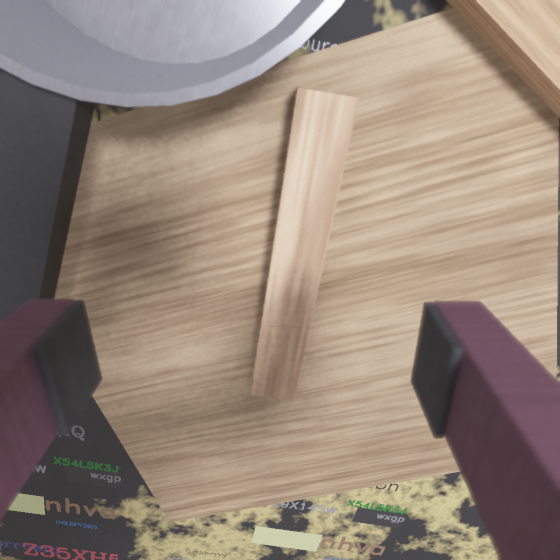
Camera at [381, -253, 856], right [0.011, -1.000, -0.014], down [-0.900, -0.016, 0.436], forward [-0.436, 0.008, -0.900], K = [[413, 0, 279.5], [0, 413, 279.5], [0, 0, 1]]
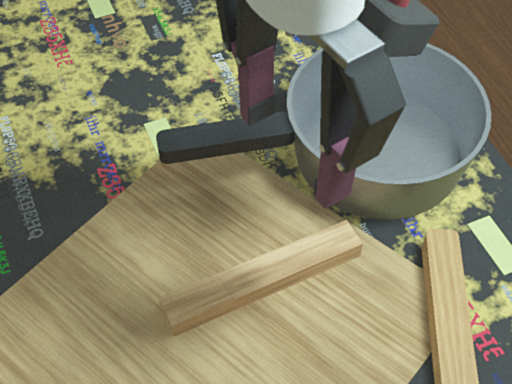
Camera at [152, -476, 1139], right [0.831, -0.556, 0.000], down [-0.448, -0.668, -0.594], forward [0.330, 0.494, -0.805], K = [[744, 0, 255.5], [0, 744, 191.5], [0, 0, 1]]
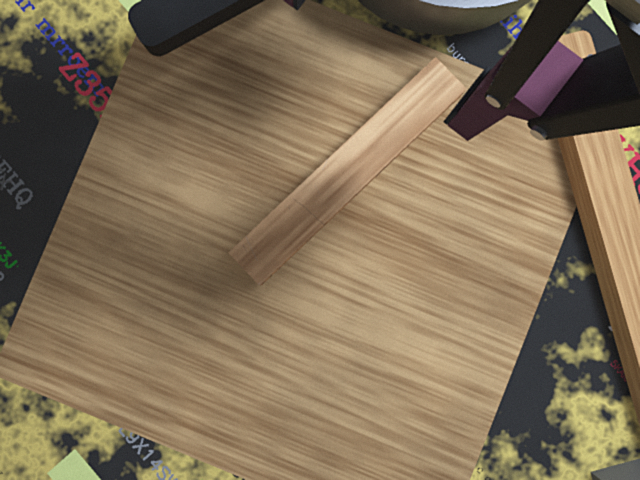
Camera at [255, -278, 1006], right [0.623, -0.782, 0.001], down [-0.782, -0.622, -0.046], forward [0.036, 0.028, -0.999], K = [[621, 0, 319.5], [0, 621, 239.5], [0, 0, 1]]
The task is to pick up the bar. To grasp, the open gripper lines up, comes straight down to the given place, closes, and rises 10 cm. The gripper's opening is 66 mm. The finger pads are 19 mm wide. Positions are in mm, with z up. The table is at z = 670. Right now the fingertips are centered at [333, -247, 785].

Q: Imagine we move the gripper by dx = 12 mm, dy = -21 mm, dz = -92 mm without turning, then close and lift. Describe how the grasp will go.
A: The fingers miss it, and close on air.
